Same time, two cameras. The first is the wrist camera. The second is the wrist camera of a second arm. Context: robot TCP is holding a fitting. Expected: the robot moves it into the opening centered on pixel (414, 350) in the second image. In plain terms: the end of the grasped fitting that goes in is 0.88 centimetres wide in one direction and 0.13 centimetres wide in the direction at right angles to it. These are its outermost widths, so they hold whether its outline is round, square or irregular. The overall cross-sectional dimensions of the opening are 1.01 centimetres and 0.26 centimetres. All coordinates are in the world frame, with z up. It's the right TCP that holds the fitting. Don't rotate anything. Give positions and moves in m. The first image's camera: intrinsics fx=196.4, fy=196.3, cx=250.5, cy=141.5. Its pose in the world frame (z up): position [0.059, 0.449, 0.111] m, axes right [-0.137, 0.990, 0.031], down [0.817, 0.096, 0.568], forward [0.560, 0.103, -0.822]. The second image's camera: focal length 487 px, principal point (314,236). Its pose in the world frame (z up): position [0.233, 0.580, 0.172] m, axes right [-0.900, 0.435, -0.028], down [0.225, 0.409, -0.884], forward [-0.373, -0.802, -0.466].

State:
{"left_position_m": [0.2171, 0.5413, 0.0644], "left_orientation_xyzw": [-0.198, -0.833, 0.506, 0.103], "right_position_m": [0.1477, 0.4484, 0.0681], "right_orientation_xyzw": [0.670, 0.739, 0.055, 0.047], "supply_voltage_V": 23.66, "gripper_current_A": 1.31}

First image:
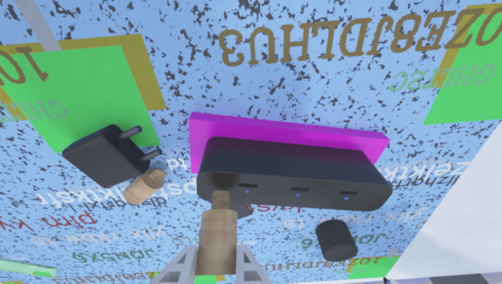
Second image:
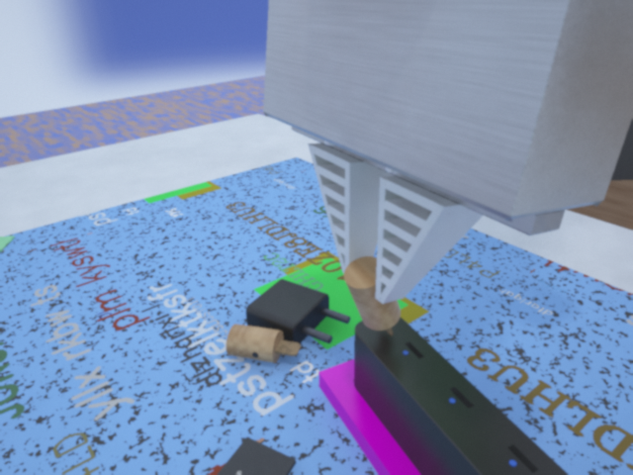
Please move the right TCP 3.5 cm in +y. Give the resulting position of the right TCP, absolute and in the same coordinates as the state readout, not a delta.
[0.1477, 0.4834, 0.0681]

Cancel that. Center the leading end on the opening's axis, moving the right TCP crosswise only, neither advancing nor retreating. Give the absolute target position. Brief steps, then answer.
Now at [0.1477, 0.4484, 0.0681]
Move by [-0.0037, 0.0135, 0.0000]
x: 0.1477 - 0.0037 = 0.1440
y: 0.4484 + 0.0135 = 0.4619
z: 0.0681 + 0.0000 = 0.0681
Final answer: [0.1440, 0.4619, 0.0681]

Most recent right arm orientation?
[0.670, 0.739, 0.055, 0.047]
